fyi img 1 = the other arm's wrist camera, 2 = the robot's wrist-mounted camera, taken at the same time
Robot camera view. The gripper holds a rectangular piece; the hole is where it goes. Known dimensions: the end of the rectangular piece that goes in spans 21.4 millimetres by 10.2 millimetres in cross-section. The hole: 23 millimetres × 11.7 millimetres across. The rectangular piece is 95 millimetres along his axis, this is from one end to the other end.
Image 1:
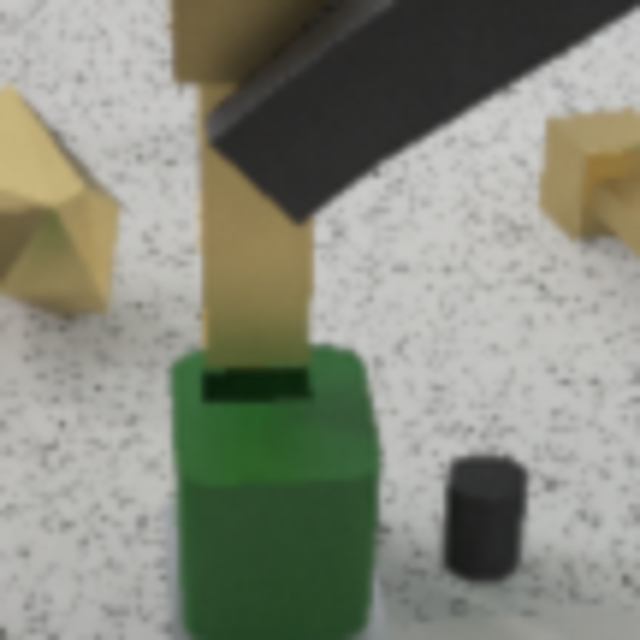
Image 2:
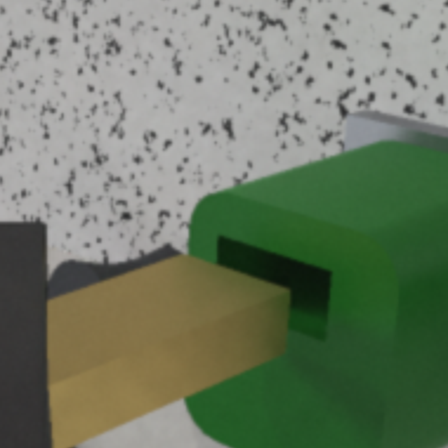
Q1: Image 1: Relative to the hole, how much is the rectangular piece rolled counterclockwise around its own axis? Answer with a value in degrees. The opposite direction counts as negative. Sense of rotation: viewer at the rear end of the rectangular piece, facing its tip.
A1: 0
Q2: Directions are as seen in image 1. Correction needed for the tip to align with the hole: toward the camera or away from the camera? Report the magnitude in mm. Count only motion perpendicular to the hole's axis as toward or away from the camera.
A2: 0.2 mm away
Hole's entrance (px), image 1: (256, 384)
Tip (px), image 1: (255, 351)
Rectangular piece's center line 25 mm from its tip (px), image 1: (256, 245)
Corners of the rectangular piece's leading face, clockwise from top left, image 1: (202, 338), (306, 334), (310, 364), (204, 368)
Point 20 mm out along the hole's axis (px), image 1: (256, 304)
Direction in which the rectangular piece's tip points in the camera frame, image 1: [-0.02, 0.72, 0.69]
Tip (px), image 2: (233, 302)
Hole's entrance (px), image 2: (270, 287)
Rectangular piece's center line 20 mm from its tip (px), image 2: (143, 337)
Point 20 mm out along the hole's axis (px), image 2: (184, 320)
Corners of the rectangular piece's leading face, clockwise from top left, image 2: (183, 253), (290, 290), (285, 353), (181, 313)
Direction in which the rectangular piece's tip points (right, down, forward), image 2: [0.73, -0.31, 0.61]
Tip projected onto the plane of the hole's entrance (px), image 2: (269, 288)
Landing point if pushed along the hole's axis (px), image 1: (255, 385)
